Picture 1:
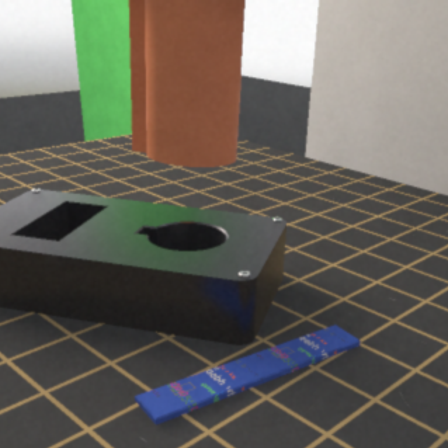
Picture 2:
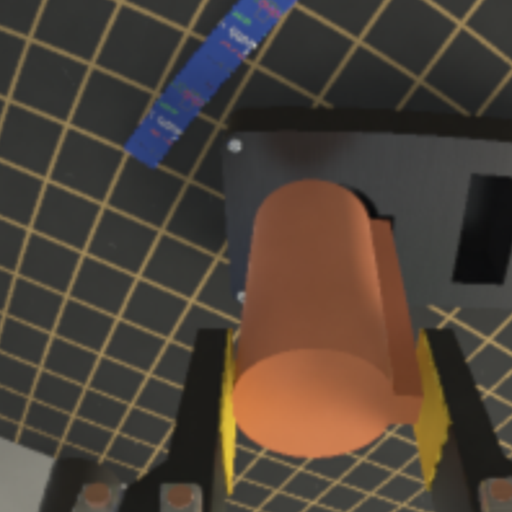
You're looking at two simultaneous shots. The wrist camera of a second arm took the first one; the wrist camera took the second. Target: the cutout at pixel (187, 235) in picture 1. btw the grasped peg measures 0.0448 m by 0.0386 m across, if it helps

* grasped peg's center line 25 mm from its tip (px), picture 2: [312, 274]
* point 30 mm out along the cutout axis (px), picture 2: [337, 264]

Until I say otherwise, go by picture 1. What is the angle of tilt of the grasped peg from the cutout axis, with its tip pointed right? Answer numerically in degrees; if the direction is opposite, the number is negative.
-2

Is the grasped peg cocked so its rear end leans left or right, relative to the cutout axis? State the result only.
right

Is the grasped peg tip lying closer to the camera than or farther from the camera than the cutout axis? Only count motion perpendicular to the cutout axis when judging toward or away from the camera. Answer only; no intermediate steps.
closer

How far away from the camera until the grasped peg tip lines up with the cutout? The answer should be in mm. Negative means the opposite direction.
+27
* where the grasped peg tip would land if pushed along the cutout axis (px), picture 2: [307, 174]
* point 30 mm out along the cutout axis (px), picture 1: [186, 177]
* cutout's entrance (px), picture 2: [332, 226]
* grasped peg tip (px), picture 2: [311, 231]
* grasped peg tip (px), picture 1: [191, 156]
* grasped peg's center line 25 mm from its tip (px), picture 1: [193, 94]
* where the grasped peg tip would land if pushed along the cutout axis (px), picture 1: [193, 256]

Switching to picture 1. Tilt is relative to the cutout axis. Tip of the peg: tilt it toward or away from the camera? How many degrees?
Away, 2°

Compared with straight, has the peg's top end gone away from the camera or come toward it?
Away
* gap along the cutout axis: 47 mm
